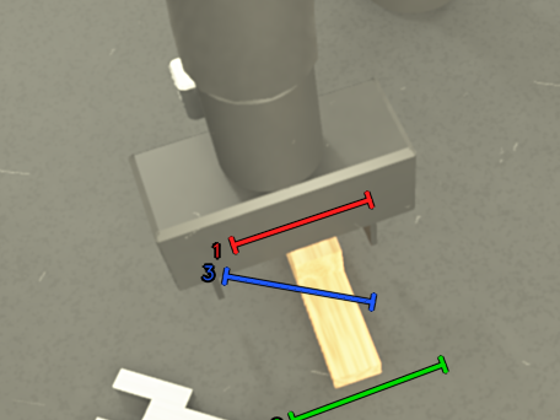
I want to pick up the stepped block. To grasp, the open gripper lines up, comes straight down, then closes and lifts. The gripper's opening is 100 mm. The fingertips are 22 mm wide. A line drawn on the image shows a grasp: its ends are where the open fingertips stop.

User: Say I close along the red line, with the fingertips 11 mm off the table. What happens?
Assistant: It's held firmly, and lifts cleanly.
